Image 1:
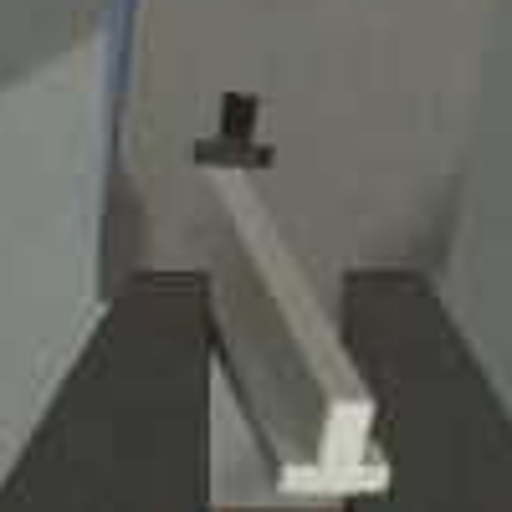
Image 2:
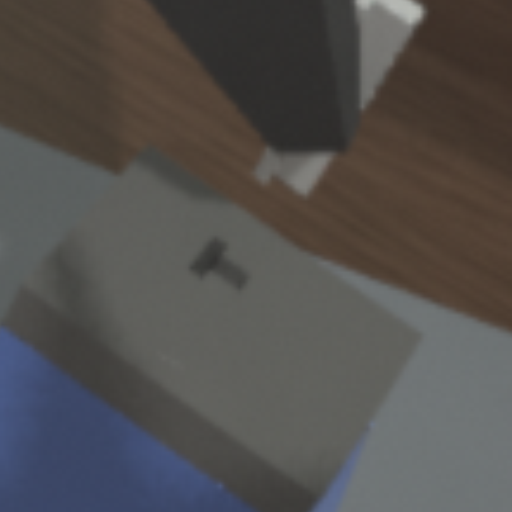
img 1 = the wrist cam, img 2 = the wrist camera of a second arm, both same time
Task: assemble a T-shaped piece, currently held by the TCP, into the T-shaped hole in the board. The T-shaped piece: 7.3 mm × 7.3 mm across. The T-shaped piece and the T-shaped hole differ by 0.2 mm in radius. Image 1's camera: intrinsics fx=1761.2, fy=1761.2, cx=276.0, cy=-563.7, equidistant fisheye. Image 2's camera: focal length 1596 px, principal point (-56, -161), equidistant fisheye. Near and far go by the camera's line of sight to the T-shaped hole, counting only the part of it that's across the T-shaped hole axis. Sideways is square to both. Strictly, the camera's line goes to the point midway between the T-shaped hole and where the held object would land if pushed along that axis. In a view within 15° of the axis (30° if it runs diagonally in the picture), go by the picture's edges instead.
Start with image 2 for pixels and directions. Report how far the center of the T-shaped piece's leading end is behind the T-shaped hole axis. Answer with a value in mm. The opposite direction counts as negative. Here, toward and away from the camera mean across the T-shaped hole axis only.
3

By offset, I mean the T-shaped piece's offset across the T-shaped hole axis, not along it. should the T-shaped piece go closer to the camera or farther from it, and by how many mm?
closer to the camera, 3 mm

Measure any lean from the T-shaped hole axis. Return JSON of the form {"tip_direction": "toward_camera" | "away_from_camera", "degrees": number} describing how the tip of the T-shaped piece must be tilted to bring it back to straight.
{"tip_direction": "toward_camera", "degrees": 8}

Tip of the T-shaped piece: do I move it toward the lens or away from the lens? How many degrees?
Toward the lens, 8°

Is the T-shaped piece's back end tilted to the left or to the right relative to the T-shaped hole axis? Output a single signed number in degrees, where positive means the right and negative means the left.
-1
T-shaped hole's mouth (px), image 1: (236, 130)
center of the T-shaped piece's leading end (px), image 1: (215, 205)
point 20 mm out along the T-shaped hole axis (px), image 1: (253, 213)
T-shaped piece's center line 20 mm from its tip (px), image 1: (270, 312)
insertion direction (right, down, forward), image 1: [-0.09, 0.02, 1.00]
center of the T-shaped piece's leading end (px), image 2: (288, 174)
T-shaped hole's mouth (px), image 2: (223, 267)
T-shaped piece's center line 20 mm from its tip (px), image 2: (337, 93)
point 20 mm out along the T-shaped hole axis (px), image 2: (277, 185)
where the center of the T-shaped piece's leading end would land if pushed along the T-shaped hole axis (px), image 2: (236, 255)
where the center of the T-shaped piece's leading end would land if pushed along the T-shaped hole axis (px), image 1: (203, 124)

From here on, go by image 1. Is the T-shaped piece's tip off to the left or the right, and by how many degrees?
The left, 8°
